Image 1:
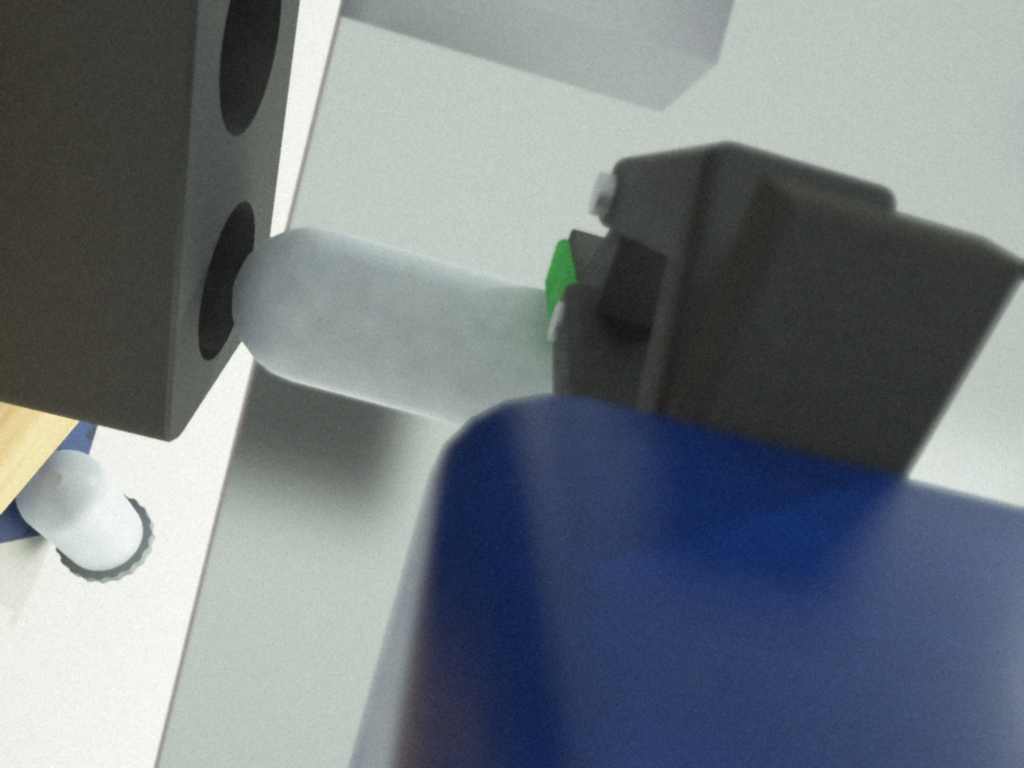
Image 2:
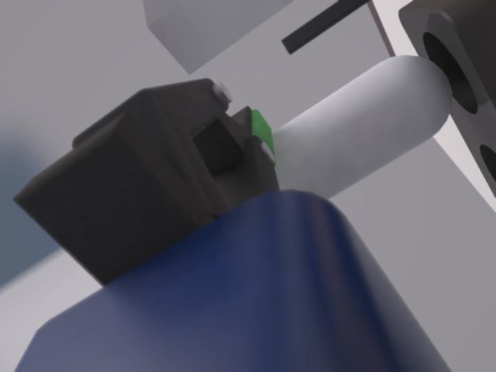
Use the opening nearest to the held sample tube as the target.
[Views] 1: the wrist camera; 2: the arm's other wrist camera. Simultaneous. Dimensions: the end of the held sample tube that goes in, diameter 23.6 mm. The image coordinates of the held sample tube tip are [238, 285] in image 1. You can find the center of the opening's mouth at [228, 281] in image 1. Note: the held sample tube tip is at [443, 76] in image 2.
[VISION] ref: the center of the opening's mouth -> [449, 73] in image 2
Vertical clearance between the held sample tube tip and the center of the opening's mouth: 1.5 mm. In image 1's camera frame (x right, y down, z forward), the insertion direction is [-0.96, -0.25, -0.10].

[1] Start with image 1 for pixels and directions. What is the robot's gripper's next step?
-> It's lined up and straight, so slide it straight in.
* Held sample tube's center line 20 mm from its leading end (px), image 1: [368, 321]
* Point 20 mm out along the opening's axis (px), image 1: [360, 316]
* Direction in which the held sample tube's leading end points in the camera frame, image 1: [-0.96, -0.26, -0.08]
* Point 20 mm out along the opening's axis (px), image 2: [379, 116]
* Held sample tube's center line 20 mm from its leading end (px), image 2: [374, 119]
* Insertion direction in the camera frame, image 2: [0.83, -0.51, -0.24]
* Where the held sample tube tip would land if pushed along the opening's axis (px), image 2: [449, 73]
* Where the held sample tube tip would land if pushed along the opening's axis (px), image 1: [228, 282]
